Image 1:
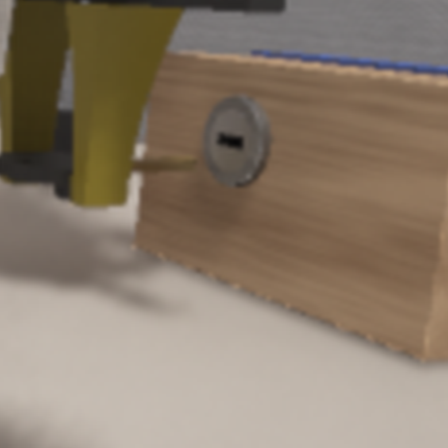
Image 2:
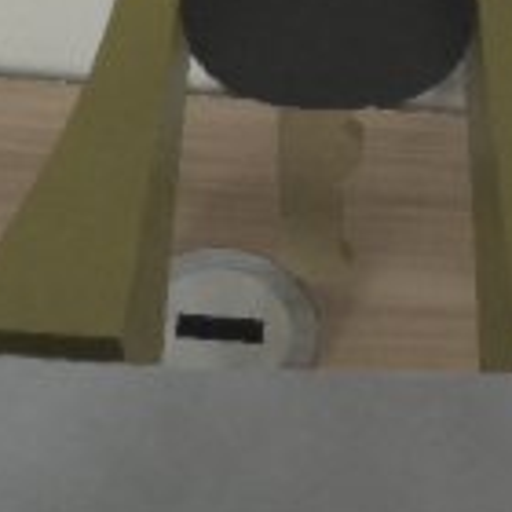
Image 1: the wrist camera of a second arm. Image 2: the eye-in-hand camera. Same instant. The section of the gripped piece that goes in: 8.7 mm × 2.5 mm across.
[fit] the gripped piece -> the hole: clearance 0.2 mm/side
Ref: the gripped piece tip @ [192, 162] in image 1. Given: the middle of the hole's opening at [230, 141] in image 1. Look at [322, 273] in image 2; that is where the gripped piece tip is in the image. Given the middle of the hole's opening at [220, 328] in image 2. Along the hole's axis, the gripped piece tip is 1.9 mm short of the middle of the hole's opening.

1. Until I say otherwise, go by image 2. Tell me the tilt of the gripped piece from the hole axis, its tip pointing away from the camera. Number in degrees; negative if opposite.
-1
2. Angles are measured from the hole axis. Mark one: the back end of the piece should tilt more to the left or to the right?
right
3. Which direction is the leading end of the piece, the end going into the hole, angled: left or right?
right
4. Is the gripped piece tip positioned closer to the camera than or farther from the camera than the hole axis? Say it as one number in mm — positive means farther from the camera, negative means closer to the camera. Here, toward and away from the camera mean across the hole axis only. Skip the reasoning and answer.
+7.6
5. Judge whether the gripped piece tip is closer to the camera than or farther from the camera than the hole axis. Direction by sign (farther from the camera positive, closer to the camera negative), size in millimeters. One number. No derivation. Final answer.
+7.6
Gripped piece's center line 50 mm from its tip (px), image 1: [18, 168]
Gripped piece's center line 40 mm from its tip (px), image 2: [327, 12]
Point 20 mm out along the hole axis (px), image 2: [229, 226]
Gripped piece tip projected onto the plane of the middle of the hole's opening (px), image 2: [320, 282]
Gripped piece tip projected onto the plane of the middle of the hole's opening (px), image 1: [198, 162]
